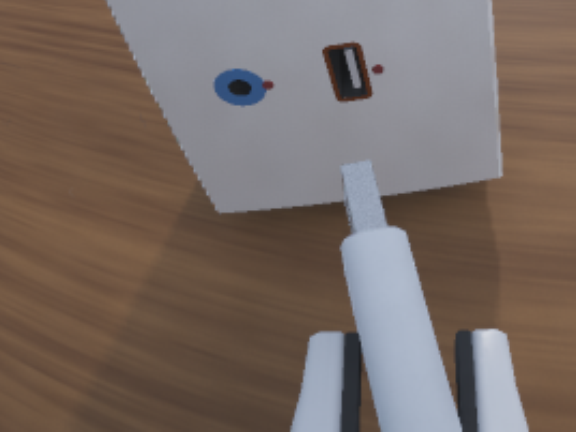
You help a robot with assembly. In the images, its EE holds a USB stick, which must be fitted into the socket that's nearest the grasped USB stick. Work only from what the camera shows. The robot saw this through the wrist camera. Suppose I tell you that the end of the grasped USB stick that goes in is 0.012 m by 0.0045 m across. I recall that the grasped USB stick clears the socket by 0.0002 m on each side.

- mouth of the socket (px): (348, 73)
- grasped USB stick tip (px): (357, 182)
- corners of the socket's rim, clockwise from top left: (327, 50), (355, 45), (368, 94), (341, 98)
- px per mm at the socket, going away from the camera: 4.0
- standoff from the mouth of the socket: 24.4 mm
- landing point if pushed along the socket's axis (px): (351, 69)
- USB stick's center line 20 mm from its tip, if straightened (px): (363, 299)
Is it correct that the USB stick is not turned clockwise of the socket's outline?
No
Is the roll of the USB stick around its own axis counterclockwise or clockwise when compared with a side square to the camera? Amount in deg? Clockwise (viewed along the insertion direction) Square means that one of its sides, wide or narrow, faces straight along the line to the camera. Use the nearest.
4° clockwise
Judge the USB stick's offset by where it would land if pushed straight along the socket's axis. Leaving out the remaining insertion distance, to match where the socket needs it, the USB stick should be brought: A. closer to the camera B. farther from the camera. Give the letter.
B
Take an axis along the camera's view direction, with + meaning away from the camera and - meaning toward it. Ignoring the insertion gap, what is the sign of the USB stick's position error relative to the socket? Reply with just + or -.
-
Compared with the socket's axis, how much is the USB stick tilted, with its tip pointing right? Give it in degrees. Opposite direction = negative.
-9
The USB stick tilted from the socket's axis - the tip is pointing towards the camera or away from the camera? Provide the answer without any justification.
towards
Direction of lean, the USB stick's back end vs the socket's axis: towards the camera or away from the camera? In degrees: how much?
6° away
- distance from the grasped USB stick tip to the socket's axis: 1.1 mm
